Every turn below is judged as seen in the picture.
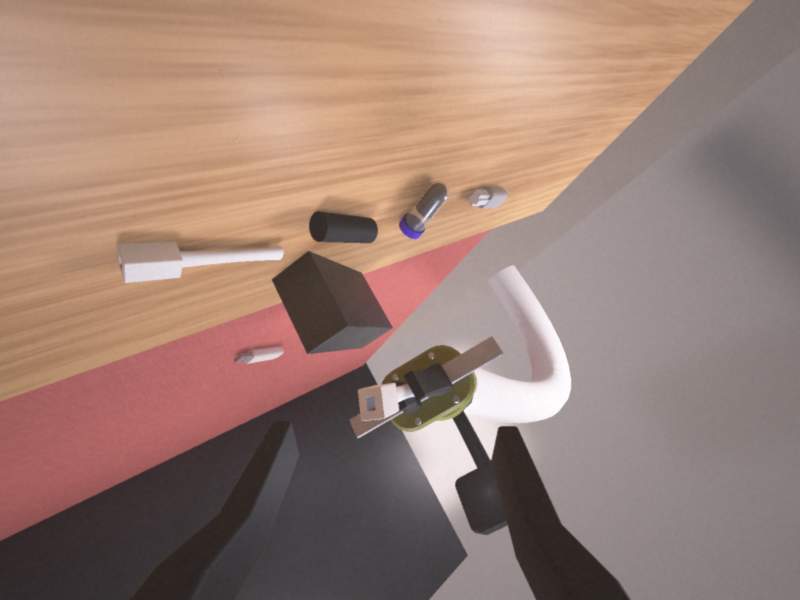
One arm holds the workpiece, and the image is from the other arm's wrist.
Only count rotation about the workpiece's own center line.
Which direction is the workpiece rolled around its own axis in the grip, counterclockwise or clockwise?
Clockwise
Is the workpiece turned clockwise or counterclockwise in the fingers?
Clockwise
